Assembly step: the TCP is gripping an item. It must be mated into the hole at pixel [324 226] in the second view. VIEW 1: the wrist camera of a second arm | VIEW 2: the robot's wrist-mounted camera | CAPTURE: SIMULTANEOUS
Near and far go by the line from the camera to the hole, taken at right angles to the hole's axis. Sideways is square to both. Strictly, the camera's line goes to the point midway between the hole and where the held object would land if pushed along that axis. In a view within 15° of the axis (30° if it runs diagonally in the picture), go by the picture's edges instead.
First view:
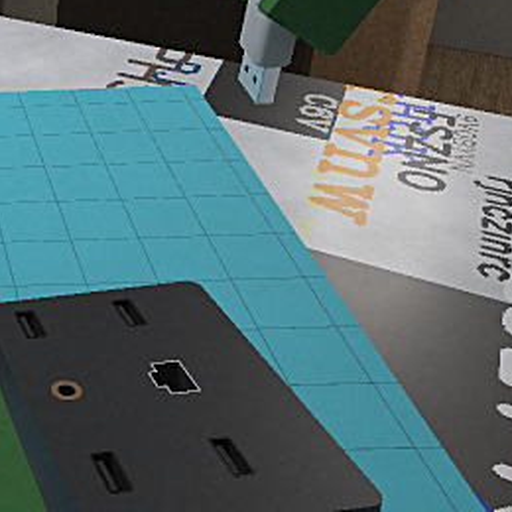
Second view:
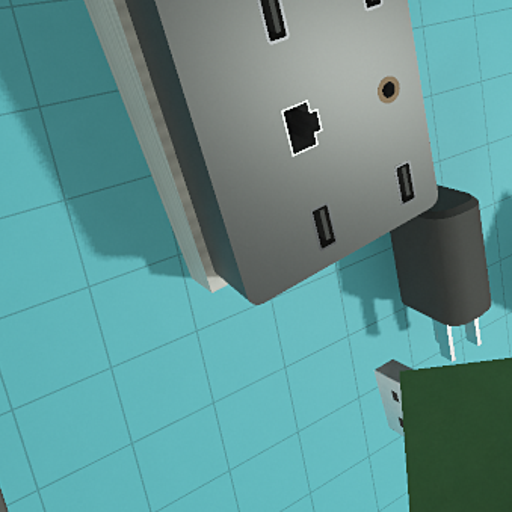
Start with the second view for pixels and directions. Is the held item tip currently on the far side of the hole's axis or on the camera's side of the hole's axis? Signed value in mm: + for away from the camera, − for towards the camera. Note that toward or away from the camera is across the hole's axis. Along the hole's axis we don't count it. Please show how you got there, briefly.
The second view: tip at [390, 393], hole at [324, 226]
The first view: tip at [255, 91], hole at [128, 312]
Let g be the gap along the axis, d the offset away from the second view's camera, and s the offset downward in the second view
s ≈ 21.5 mm
In the second view it looks 25.9 mm out along the axis: 0.63 g + 0.77 d - 0.07 s = 25.9
In the first view it looks 29.5 mm across the axis (right is positive): -0.84 d + 0.54 s = 29.5
Solving: g = 69.5 mm, d = -21.3 mm
So: -21.3
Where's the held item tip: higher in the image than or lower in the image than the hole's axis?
lower
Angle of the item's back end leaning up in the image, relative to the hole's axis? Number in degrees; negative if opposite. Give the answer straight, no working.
7
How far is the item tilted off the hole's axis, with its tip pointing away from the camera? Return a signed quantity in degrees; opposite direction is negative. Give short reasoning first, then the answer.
If it were straight, the item would be seen about 51° from end-on
It's seen about 40° from end-on
Its back end leans 51 - 40 = 11° towards the camera, so its tip points away from the camera
So: 11
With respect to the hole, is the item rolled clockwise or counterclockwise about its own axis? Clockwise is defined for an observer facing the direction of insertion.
clockwise
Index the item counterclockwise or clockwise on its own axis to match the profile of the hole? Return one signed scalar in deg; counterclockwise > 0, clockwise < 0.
5
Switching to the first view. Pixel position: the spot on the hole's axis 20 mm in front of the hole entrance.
[131, 252]
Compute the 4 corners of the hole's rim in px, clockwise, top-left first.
[112, 301], [128, 299], [145, 323], [129, 325]
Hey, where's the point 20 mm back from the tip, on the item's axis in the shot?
[270, 27]
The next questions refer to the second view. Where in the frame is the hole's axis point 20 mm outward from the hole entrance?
[366, 251]
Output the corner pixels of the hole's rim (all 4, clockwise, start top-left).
[312, 211], [326, 204], [335, 241], [321, 249]
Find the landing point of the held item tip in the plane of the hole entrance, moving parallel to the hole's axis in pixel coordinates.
[222, 258]
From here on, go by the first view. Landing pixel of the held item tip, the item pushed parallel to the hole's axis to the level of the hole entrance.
[236, 312]
